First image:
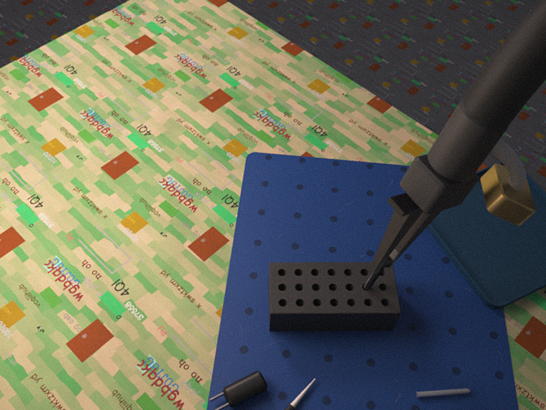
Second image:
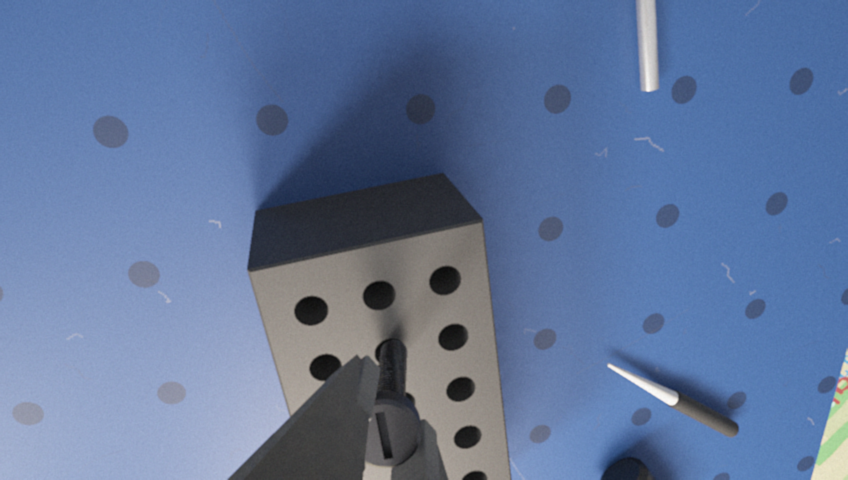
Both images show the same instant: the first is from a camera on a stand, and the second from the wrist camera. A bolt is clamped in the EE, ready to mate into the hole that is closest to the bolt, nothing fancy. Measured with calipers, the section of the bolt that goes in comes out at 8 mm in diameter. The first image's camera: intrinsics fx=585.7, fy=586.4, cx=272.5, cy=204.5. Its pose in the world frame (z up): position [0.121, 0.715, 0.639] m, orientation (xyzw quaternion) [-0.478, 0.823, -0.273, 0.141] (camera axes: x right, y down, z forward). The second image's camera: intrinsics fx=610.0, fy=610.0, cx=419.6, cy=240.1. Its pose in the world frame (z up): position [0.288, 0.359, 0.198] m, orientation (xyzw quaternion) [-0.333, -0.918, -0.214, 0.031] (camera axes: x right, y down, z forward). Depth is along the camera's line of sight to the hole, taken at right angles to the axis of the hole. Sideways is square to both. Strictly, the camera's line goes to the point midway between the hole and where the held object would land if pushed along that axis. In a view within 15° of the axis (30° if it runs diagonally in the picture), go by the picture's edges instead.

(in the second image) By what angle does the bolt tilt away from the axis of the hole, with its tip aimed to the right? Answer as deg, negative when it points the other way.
+8
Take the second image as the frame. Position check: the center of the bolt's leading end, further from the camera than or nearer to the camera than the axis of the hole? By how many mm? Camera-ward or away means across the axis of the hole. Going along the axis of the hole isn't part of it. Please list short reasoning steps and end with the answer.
The second image: tip at (394, 352), hole at (390, 352)
The first image: tip at (367, 287), hole at (366, 287)
Let g be the gap along the axis, d the offset away from the second image's camera, and s the offset to the right in the second image
s ≈ 1.1 mm
In the second image it looks 0.3 mm out along the axis: 0.55 g + 0.83 d = 0.3
In the first image it looks 0.0 mm out along the axis: 0.49 g - 0.39 d - 0.78 s = 0.0
Solving: g = 1.3 mm, d = -0.5 mm
Answer: 0.5 mm nearer
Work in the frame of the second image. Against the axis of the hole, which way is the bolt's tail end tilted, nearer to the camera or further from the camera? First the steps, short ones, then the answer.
Tip at (394, 352)
50 mm back along its center line: (384, 430)
If it were straight, that would be at (431, 476)
The difference has a component of 50.1 px nearer to the camera
At about 3.63 px/mm, that's 50.1 / 3.63 = 13.8 mm
Its tail end leans asin(13.8 / 50) = 16° that way, so its tip points further from the camera
Answer: Nearer
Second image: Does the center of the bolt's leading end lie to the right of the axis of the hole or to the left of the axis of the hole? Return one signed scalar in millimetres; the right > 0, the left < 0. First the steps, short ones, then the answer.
Tip at (394, 352), hole at (390, 352)
Gap along the axis ≈ 1.2 mm
Pushed straight in, it lands at (393, 349)
Its miss has a component of 3.7 px to the right
Scale that way ≈ 3.43 px/mm
Offset = 3.7 / 3.43 = 1.1 mm
Answer: +1.1
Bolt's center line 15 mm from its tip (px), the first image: (372, 279)
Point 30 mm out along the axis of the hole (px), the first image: (370, 274)
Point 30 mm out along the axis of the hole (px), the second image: (409, 417)
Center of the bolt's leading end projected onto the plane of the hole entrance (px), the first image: (366, 287)
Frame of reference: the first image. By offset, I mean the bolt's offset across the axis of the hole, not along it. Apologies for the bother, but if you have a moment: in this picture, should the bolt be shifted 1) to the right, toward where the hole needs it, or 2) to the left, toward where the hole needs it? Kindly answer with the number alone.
2
